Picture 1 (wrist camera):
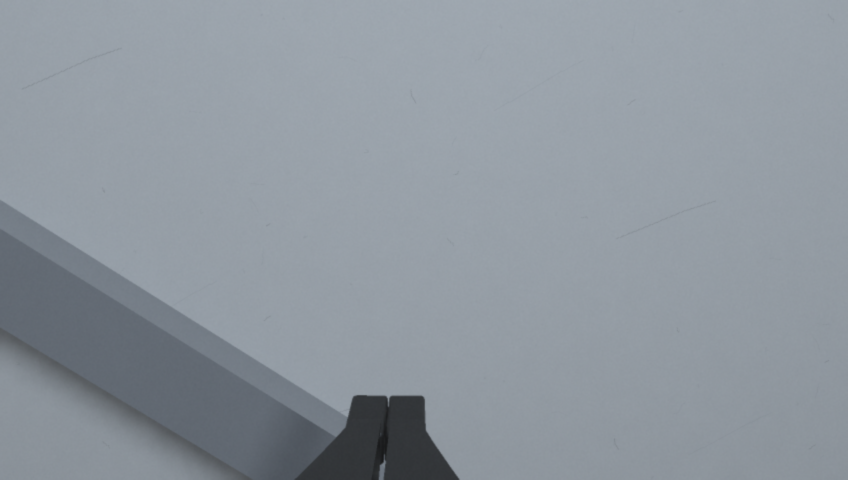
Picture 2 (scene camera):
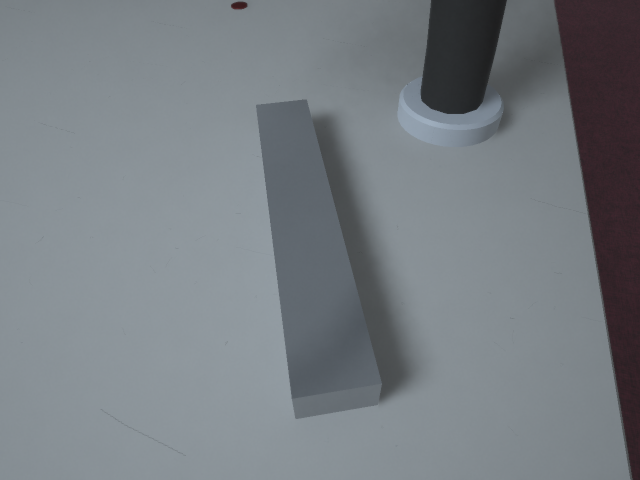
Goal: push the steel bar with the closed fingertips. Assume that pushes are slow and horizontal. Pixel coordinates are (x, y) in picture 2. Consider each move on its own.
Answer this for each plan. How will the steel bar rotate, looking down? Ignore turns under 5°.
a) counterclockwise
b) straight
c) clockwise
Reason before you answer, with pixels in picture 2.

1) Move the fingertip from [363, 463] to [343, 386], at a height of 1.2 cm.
Center of mass: [302, 219]
Looking along the push, its line passes 0.1 cm left of the center of mass.
That leaves almost no lever to turn it.
Answer: b

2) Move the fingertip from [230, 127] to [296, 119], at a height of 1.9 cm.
Center of mass: [302, 219]
Looking along the push, its line passes 11.1 cm left of the center of mass.
Pushing on the left turns it clockwise.
Answer: c

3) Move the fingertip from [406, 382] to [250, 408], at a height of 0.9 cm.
Center of mass: [302, 219]
Looking along the push, its line passes 12.3 cm left of the center of mass.
Pushing on the left turns it clockwise.
Answer: c

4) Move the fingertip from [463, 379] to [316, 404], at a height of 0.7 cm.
Center of mass: [302, 219]
Looking along the push, its line passes 12.5 cm left of the center of mass.
Pushing on the left turns it clockwise.
Answer: c

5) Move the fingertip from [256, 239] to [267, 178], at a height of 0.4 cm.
Center of mass: [302, 219]
Looking along the push, its line passes 3.1 cm left of the center of mass.
The fingertip meets that side 79° from head-on, so it slides along it, and the force ends up near the center of mass.
Answer: b

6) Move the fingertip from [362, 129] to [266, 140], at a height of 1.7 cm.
Center of mass: [302, 219]
Looking along the push, its line passes 8.9 cm right of the center of mass.
Pushing on the right turns it counterclockwise.
Answer: a
